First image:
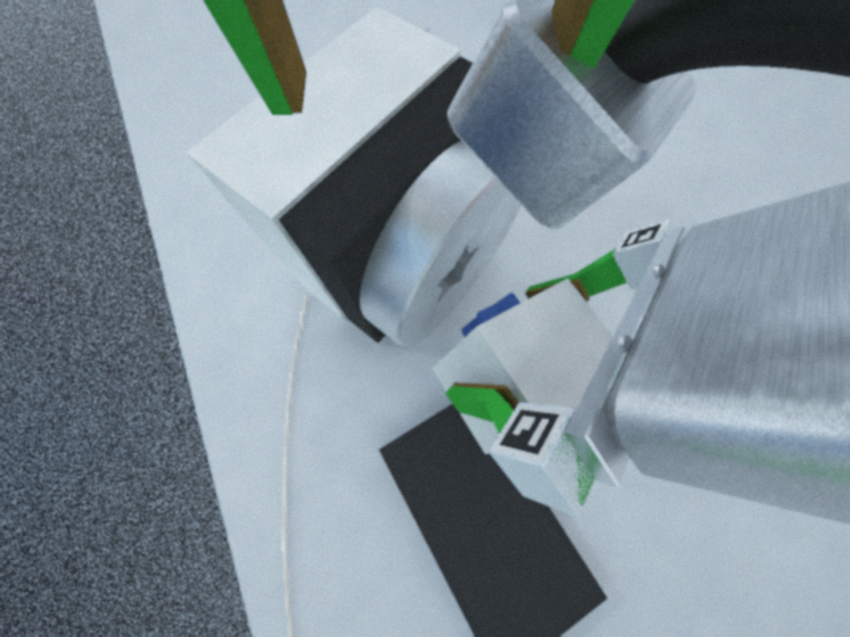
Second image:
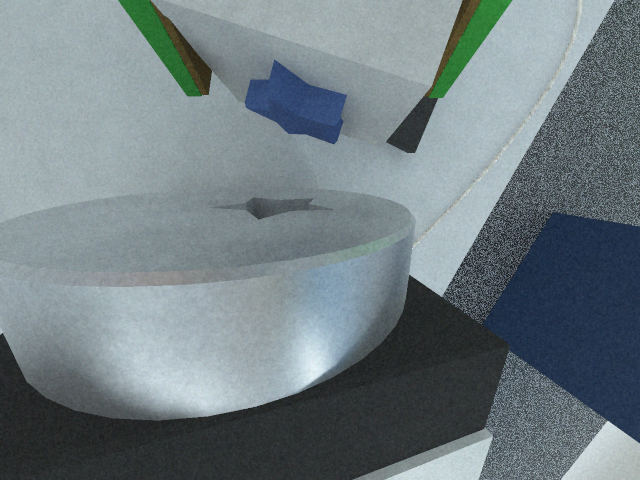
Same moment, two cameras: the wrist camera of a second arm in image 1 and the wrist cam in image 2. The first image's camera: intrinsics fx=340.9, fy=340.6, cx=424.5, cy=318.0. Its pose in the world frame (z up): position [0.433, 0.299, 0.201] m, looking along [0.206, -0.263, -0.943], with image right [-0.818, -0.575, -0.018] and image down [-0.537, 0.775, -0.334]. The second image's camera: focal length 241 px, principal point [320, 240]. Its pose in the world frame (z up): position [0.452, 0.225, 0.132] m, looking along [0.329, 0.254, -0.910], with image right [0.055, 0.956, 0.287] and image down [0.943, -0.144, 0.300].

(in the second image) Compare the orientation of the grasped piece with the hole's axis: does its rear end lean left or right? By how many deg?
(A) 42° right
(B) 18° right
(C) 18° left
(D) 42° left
B
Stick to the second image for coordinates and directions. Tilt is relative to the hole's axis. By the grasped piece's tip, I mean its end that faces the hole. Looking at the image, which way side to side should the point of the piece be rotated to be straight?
Right
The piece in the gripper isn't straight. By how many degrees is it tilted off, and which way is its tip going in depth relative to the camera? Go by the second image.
7°, tip toward the camera
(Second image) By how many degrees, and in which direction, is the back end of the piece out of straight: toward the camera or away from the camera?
7°, away from the camera
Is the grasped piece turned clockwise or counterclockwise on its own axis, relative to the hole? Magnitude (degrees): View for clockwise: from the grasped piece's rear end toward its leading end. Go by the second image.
clockwise, 21°
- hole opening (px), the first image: [456, 272]
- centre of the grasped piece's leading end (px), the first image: [488, 311]
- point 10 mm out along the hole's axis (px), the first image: [473, 284]
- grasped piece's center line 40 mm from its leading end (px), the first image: [542, 388]
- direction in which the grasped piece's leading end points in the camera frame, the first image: [-0.53, -0.82, 0.23]
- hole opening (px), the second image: [275, 205]
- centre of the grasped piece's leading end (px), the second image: [294, 123]
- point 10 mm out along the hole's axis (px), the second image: [273, 170]
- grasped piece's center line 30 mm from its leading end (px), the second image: [328, 7]
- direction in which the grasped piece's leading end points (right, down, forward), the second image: [-0.30, 0.94, 0.14]
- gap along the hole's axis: 22 mm
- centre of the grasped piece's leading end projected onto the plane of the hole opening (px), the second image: [296, 204]
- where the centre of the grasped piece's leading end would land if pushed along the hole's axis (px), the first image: [448, 282]
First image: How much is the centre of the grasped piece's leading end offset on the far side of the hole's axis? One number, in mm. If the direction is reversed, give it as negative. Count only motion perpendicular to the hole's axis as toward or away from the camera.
-3
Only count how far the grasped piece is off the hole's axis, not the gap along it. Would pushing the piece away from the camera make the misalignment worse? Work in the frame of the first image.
No
